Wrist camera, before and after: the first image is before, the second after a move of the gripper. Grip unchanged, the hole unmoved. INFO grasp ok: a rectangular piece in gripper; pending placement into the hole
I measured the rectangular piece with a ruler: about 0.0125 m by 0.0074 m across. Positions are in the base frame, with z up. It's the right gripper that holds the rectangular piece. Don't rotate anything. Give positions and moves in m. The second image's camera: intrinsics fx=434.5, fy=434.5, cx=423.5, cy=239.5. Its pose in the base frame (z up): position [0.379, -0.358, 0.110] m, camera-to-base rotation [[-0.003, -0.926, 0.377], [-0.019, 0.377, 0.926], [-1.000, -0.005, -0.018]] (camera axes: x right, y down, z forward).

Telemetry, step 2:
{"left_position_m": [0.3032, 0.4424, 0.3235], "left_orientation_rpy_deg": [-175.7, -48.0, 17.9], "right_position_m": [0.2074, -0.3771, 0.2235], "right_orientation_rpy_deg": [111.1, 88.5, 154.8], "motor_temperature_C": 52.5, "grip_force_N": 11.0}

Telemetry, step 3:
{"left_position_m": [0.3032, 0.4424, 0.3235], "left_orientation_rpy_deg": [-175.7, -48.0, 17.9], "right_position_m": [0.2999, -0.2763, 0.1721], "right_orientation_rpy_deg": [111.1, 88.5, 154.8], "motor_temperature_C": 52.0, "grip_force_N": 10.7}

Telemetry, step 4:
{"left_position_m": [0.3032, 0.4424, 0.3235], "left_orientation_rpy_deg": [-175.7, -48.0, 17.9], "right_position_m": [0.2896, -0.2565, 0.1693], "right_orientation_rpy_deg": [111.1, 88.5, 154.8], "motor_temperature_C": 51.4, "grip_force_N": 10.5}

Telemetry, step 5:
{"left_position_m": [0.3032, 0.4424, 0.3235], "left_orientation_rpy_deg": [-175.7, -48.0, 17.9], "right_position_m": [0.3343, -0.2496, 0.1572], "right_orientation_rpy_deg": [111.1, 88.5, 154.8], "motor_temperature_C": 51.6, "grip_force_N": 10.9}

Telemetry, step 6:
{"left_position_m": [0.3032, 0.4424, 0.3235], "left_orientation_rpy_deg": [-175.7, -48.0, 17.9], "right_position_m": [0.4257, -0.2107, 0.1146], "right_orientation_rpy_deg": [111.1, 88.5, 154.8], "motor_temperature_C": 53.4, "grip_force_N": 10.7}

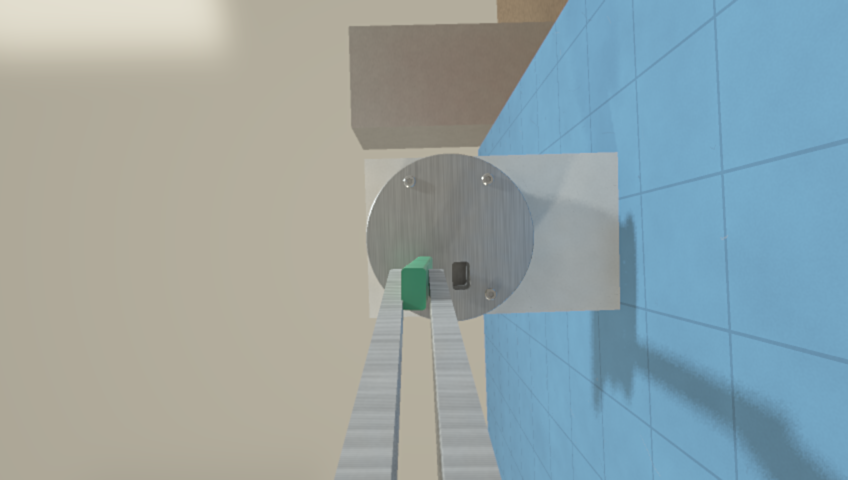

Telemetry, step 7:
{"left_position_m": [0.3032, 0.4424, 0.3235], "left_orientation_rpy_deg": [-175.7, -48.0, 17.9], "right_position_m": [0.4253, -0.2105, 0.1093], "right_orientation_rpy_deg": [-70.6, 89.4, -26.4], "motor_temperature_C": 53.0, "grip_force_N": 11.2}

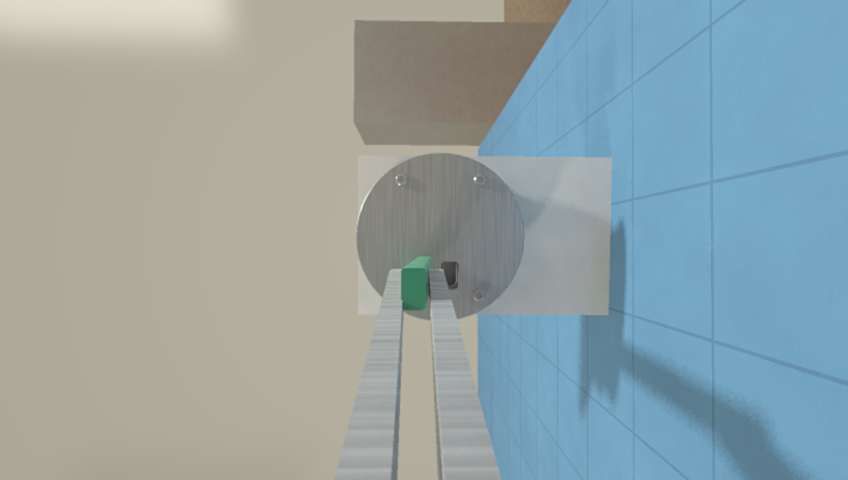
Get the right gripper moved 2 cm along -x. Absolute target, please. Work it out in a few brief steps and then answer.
Now at [0.4253, -0.2105, 0.1093]
Move by [-0.0200, 0.0000, 0.0000]
x: 0.4253 - 0.0200 = 0.4053
y: -0.2105 + 0.0000 = -0.2105
z: 0.1093 + 0.0000 = 0.1093
So: [0.4053, -0.2105, 0.1093]
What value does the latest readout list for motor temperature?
53.0 C
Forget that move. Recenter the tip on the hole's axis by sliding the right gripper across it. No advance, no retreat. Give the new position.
[0.4220, -0.2090, 0.0966]
